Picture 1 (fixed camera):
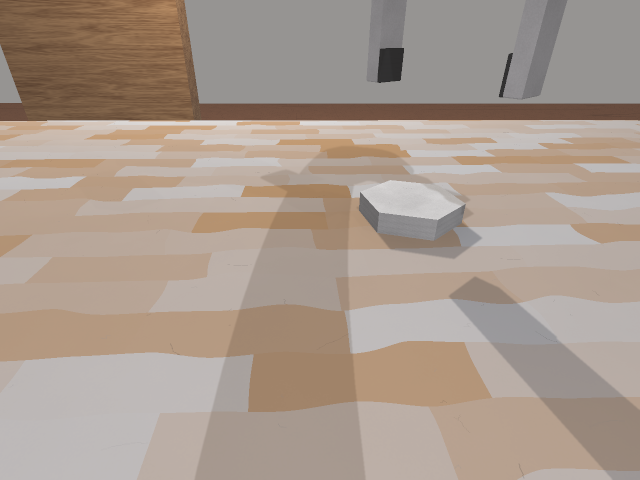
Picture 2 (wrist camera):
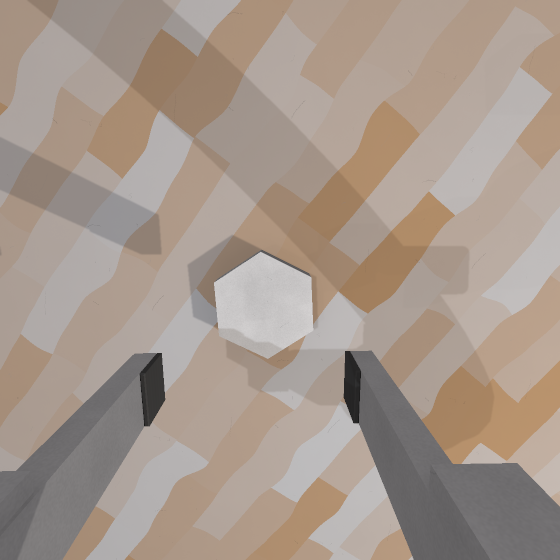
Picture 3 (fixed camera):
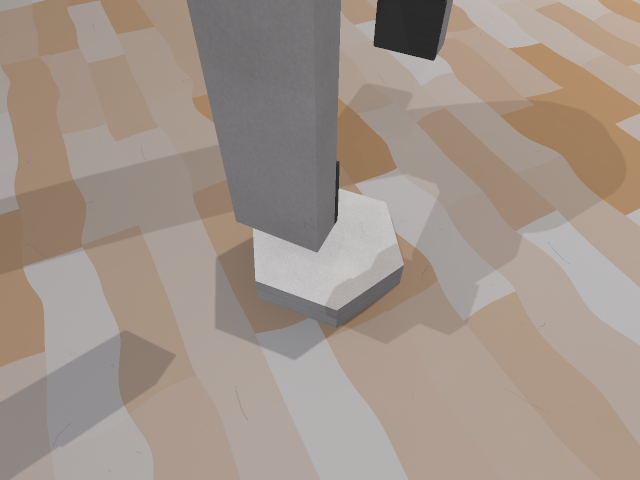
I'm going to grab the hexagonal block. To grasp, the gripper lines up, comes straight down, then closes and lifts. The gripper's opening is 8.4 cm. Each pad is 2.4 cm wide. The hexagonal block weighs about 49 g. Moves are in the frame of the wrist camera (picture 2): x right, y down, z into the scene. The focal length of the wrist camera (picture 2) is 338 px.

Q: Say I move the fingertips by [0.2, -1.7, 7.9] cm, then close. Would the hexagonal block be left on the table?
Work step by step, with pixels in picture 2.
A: Open fingertips: [206, 319] and [326, 318]
Their height above the table: 0.7 cm
Way in: clear.
The fingers overlap it by 0.8 cm from their tips.
Width at the pads: 6.4 cm
Once gripped, the pads press on it head-on.
Weight: about 49 g
Center of mass: [264, 304], 1.1 cm horizontally from the middle of where it's gripped
The pads can hold that.
Answer: No
